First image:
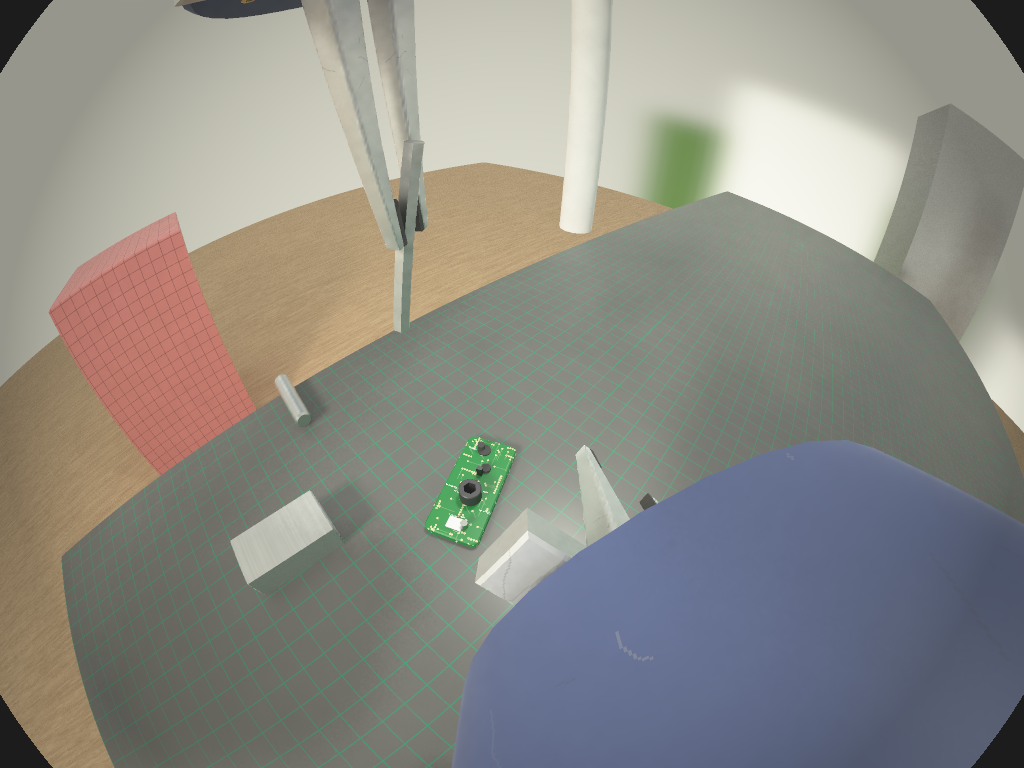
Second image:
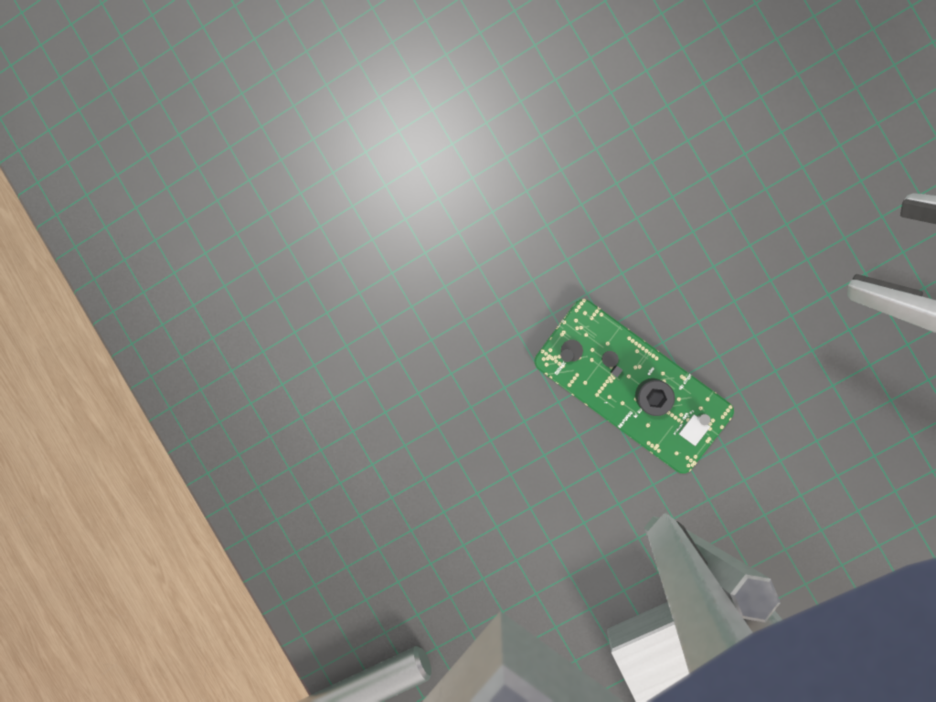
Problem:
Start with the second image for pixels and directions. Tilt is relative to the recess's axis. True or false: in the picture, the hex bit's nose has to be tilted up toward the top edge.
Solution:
True
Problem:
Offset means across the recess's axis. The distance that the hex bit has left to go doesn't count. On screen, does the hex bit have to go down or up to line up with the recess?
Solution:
Up
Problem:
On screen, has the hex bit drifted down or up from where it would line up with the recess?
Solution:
Down
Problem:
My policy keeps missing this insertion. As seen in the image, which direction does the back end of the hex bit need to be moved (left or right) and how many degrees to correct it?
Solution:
Left, 2 degrees
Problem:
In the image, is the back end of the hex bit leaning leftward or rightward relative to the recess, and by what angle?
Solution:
Rightward, 2°
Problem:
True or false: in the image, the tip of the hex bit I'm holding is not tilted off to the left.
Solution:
False
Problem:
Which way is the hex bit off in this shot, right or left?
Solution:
It's off to the left.
